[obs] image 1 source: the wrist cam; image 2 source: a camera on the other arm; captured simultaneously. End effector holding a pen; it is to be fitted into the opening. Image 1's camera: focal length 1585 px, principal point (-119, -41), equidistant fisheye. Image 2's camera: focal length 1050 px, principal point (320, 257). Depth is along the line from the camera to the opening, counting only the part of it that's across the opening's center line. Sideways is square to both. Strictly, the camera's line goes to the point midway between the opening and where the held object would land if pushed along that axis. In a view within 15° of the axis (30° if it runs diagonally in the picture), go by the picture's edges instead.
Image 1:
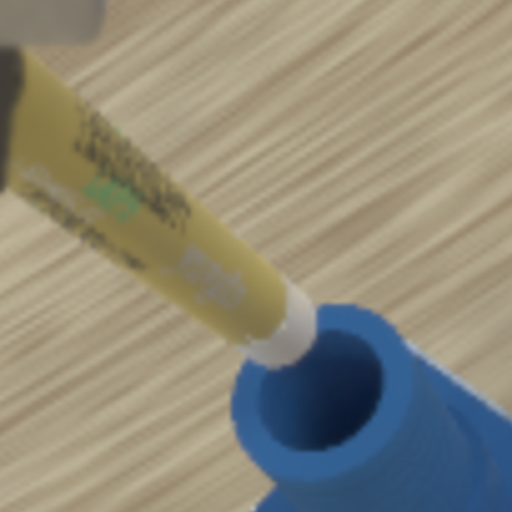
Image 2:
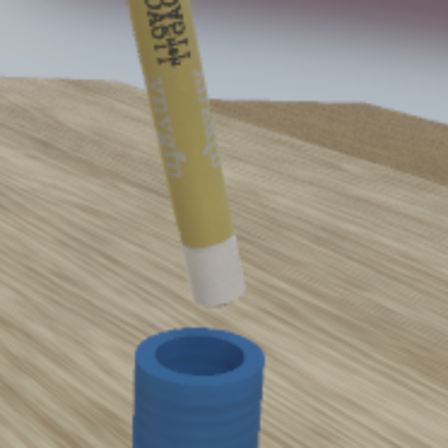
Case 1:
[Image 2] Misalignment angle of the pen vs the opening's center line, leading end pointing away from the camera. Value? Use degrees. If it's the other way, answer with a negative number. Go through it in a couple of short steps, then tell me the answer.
If it were straight, the pen would be seen about 67° from end-on
It's seen about 62° from end-on
Its tail end leans 67 - 62 = 5° nearer to the camera, so its leading end points further from the camera
=> 5
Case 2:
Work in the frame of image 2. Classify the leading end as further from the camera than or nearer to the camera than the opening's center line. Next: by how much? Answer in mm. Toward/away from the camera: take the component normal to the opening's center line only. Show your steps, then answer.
Image 2: leading end at (219, 296), opening at (200, 355)
Image 1: leading end at (279, 328), opening at (320, 390)
Let g be the gap along the axis, d the offset away from image 2's camera, and s the offset to the right in image 2
s ≈ 3.2 mm
In image 2 it looks 11.8 mm out along the axis: 0.9 g + 0.44 d = 11.8
In image 1 it looks 0.7 mm across the axis (right is positive): -0.7 d + 0.72 s = 0.7
Solving: g = 12.0 mm, d = 2.3 mm
=> Further, 2.3 mm
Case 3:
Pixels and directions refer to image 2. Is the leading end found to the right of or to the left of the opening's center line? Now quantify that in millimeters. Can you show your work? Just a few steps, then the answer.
Leading end at (219, 296), opening at (200, 355)
Gap along the axis ≈ 12.1 mm
Pushed straight in, it lands at (216, 350)
Its miss has a component of 16.1 px to the right
Scale that way ≈ 4.96 px/mm
Offset = 16.1 / 4.96 = 3.2 mm
=> Right, 3.2 mm
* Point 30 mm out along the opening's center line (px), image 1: (240, 286)
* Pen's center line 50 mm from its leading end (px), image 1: (139, 217)
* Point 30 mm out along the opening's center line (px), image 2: (207, 214)
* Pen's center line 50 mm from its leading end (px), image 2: (169, 54)
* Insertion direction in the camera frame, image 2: [-0.09, 0.93, 0.35]
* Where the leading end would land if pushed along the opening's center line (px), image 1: (310, 367)
